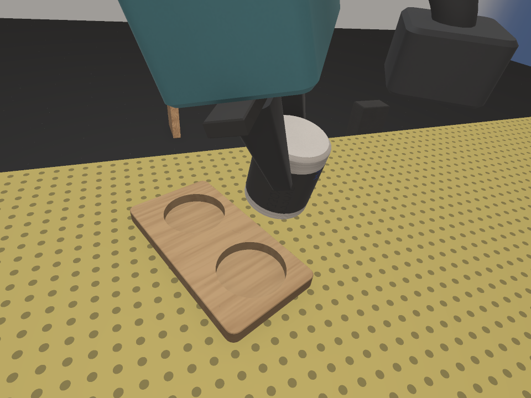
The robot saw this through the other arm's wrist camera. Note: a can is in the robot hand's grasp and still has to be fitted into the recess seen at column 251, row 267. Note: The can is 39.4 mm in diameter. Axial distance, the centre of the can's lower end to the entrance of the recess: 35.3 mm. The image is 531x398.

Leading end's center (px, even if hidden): (275, 196)
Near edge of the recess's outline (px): (247, 297)
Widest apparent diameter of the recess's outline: 71 px
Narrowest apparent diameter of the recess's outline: 56 px
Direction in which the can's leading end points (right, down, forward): [-0.21, 0.67, 0.71]
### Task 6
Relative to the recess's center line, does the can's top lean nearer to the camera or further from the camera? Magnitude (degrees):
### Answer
8.4° nearer
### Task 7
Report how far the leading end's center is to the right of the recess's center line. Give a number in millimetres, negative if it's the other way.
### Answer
10
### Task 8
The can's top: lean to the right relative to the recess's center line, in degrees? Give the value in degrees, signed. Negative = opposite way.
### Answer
7.5
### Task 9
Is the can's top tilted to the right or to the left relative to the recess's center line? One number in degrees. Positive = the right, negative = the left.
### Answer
7.5
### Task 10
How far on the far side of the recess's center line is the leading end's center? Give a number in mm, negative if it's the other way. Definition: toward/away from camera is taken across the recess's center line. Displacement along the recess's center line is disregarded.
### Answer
29
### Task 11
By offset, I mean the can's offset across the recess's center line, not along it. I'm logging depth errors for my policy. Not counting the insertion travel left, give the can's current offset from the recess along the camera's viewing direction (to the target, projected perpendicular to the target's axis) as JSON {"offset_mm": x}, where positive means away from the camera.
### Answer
{"offset_mm": 29}
